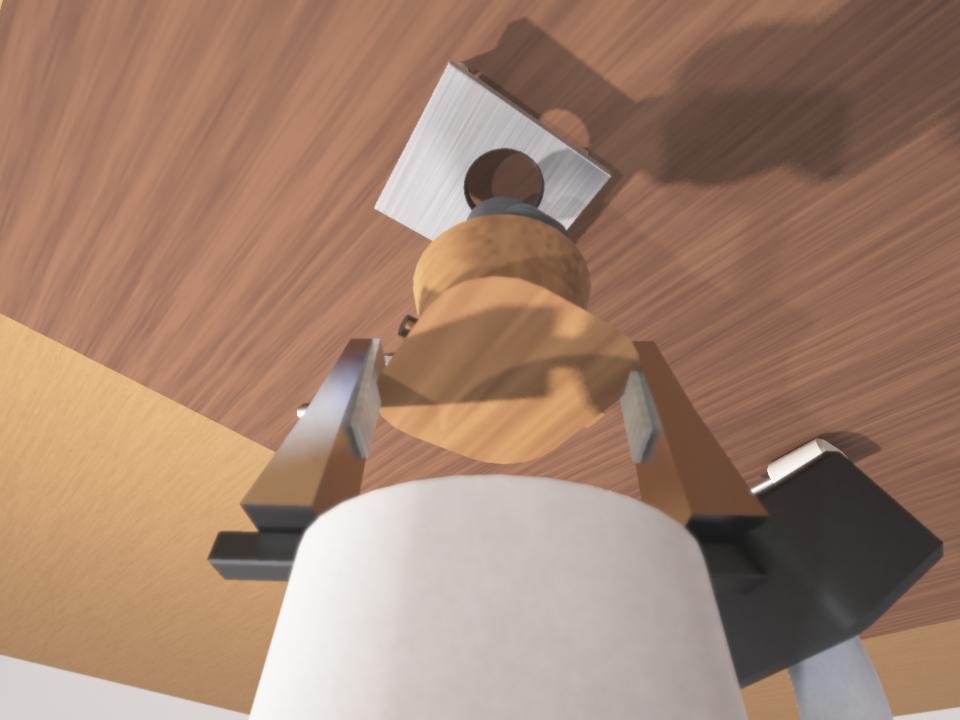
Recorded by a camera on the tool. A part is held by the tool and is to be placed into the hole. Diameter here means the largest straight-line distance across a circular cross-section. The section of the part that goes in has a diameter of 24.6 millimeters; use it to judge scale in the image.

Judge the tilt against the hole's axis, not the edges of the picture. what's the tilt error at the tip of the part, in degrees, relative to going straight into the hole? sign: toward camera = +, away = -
+3°
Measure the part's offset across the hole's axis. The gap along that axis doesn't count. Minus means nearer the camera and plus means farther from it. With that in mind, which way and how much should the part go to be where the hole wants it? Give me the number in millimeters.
-5 mm
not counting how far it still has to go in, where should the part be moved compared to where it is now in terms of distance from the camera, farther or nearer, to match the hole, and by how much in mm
nearer, 5 mm
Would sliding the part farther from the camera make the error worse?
Yes
